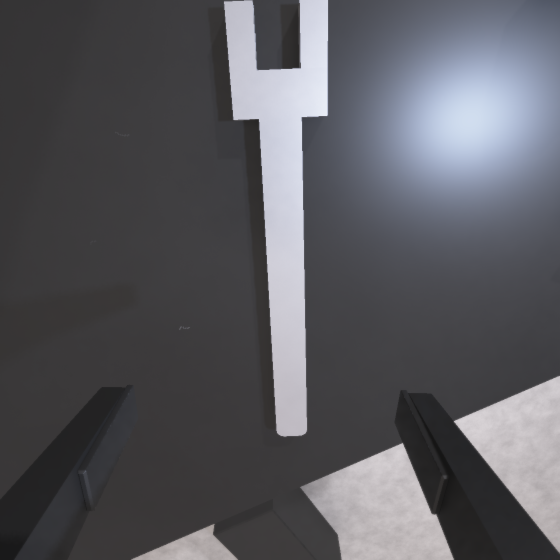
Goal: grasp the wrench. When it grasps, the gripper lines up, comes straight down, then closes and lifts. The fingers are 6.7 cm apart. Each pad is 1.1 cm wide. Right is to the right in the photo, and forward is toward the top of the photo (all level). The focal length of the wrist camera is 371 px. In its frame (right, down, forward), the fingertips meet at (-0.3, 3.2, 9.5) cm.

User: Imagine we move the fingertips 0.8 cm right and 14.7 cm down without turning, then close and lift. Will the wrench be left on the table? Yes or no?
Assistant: No

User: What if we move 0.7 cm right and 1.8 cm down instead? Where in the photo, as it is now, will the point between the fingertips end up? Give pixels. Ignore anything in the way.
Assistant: (291, 362)

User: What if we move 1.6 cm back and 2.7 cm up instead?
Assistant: (266, 556)

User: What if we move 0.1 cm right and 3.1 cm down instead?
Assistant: (271, 339)

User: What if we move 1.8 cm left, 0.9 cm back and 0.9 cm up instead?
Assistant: (194, 456)
